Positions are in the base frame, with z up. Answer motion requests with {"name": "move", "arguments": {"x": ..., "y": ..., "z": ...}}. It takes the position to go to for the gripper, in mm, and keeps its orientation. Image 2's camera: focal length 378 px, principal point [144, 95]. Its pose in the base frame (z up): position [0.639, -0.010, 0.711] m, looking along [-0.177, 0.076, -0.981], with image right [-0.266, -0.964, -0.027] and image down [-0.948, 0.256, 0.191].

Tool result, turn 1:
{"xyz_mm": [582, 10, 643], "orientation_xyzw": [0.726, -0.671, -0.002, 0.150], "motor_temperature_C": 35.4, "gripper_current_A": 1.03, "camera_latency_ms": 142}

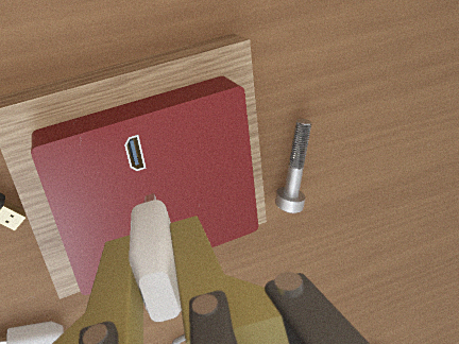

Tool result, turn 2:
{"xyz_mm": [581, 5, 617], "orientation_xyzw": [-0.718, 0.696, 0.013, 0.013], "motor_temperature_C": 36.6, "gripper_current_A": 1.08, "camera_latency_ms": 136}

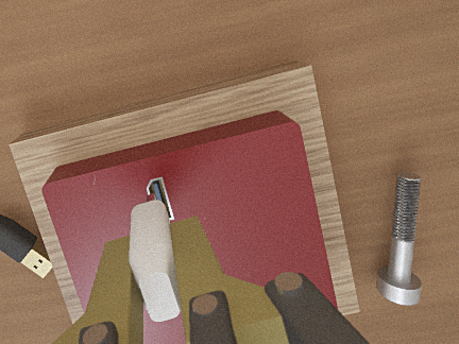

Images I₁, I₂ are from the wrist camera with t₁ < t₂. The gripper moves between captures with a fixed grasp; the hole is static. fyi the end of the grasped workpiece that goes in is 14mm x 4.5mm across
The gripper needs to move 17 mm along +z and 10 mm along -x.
{"name": "move", "arguments": {"x": 571, "y": 5, "z": 634}}
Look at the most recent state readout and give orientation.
[-0.718, 0.696, 0.013, 0.013]
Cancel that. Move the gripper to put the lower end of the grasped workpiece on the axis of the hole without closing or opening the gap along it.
{"name": "move", "arguments": {"x": 582, "y": 3, "z": 617}}
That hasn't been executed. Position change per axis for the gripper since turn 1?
[-1, -5, -26]
